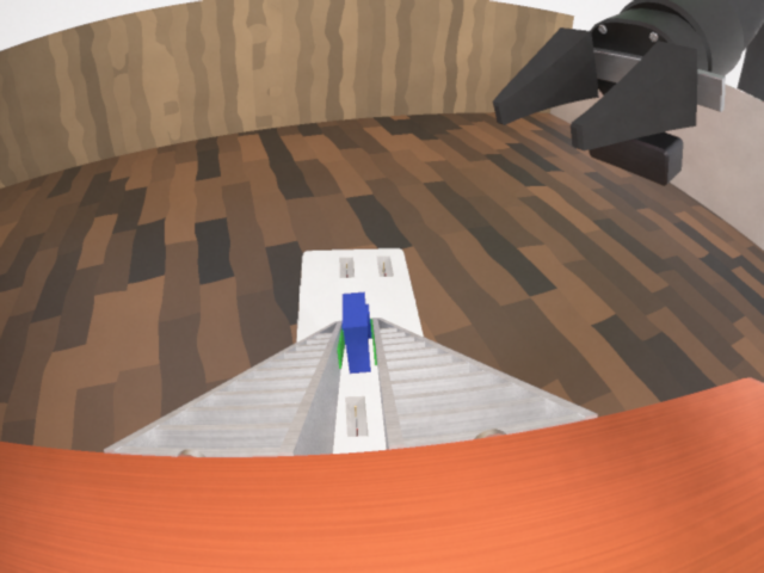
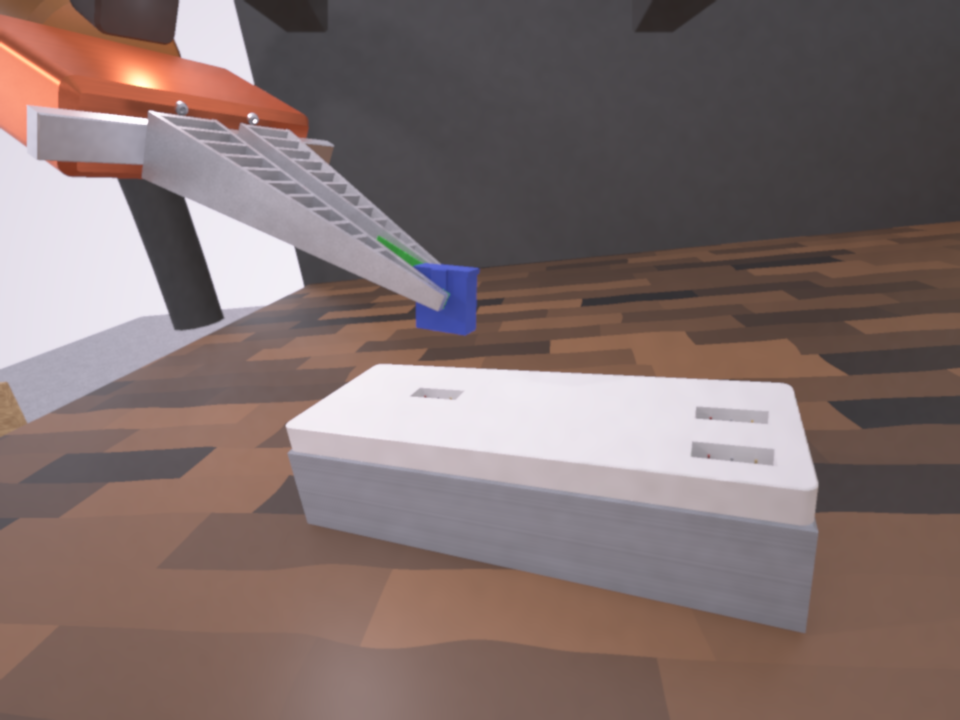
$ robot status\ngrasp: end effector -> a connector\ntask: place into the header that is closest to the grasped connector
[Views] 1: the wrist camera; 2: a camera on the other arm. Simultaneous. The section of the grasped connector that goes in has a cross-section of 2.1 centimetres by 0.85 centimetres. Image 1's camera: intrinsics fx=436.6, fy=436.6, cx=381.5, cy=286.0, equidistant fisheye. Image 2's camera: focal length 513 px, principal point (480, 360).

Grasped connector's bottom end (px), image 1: (359, 355)
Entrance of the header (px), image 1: (356, 415)
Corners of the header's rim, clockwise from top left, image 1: (344, 396), (364, 395), (368, 436), (347, 437)
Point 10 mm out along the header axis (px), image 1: (356, 402)
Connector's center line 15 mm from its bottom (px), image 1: (356, 326)
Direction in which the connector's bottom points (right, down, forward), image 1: [0.05, 0.84, 0.53]
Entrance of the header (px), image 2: (436, 393)
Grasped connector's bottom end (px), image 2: (445, 329)
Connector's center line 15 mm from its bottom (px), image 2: (446, 289)
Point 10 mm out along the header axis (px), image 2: (433, 371)
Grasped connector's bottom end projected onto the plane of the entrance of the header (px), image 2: (456, 397)
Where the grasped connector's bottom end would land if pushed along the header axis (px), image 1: (359, 397)

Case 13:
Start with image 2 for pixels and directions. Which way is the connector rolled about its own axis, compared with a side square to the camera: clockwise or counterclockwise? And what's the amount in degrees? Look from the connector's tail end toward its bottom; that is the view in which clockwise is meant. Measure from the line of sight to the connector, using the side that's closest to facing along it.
29° clockwise

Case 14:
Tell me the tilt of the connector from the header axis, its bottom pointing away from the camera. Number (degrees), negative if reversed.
0

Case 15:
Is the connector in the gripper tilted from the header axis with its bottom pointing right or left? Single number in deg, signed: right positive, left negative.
-9

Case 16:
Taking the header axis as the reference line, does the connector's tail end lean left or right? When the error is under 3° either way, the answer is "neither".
Right

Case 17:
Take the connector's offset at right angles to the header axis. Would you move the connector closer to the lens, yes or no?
No

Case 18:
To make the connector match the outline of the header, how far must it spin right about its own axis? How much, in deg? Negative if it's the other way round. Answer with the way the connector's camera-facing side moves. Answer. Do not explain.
1

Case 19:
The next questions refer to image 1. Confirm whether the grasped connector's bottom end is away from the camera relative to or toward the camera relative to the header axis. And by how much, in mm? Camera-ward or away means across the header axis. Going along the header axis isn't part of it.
10.0 mm away

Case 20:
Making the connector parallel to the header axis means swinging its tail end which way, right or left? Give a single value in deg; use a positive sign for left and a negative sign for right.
-5

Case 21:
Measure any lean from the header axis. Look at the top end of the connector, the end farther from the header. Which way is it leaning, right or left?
Left
